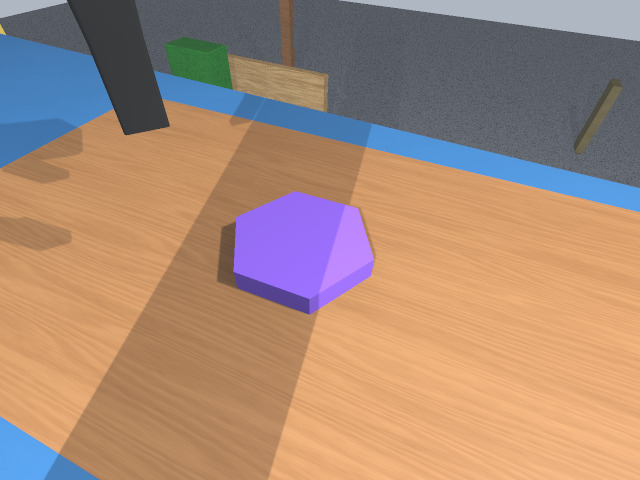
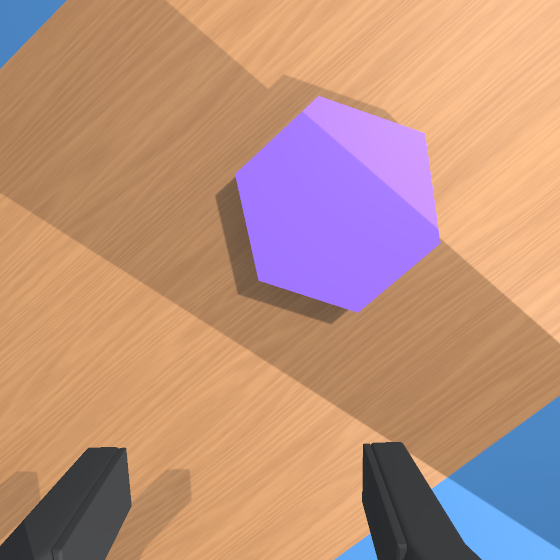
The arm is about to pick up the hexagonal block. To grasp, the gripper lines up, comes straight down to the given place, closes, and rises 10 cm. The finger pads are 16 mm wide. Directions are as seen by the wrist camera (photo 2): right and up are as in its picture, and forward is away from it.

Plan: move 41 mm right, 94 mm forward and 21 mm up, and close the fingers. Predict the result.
The fingers miss it, and close on air.

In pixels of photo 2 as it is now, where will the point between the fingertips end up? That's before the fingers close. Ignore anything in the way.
(350, 335)

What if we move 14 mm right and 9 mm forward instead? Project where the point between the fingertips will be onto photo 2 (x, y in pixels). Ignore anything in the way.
(300, 458)

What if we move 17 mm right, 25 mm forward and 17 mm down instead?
(307, 495)

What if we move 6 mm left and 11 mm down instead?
(220, 520)
